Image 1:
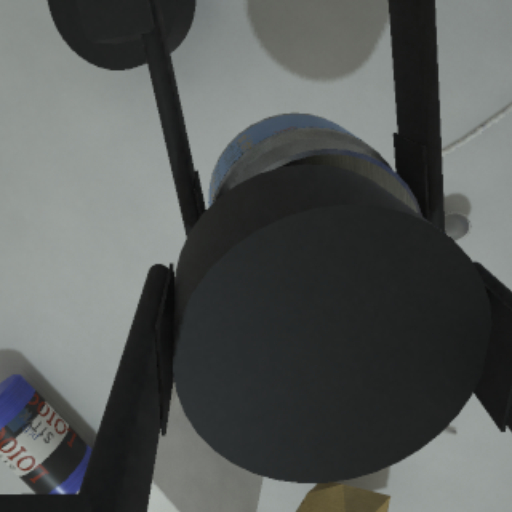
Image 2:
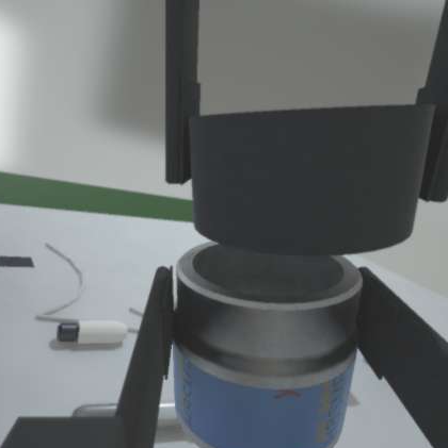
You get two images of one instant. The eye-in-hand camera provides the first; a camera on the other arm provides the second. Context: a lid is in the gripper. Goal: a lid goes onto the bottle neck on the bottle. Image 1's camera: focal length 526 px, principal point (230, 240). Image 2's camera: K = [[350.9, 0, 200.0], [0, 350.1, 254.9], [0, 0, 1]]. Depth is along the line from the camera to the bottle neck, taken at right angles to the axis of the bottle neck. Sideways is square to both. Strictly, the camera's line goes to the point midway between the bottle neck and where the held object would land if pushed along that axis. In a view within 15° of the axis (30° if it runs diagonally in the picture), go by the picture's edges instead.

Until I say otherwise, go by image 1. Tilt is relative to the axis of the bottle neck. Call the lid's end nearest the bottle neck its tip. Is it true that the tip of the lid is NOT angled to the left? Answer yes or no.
no
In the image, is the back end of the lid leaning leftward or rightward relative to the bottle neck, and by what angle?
Rightward, 2°
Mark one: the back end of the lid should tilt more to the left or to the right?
left
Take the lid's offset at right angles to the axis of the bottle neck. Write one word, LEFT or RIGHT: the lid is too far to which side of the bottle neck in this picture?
LEFT
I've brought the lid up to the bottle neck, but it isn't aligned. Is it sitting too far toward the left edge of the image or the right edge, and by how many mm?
The left edge, 8.6 mm
